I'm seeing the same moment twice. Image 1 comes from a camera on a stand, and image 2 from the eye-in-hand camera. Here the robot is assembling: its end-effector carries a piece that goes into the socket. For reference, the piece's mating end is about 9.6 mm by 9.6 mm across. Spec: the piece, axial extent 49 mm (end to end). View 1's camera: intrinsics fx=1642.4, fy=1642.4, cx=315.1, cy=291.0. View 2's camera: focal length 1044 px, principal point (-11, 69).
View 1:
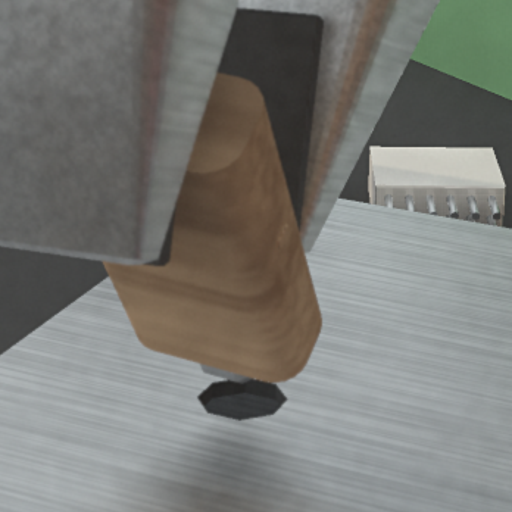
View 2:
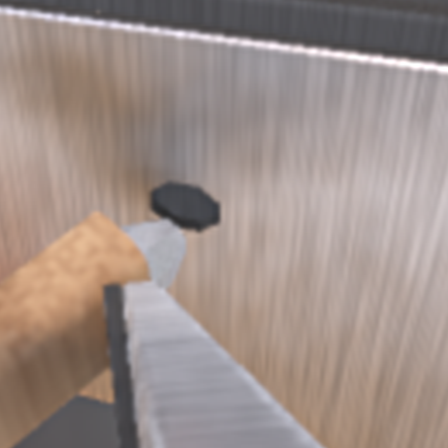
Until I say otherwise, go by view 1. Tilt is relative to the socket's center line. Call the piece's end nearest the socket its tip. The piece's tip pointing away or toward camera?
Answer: away
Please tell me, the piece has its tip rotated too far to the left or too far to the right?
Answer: Too far to the right.
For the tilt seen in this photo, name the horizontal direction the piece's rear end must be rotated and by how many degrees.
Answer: Right, 10.3°
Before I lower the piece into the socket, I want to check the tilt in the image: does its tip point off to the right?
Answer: Yes
